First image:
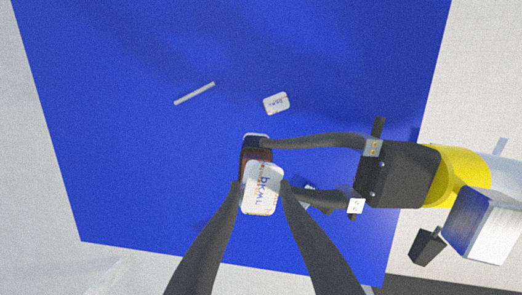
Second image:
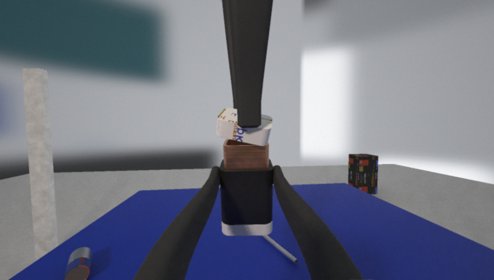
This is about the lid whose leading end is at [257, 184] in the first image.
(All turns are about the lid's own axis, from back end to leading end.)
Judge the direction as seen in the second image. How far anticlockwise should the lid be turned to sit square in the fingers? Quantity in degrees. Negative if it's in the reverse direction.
15.5
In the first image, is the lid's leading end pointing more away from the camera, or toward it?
away
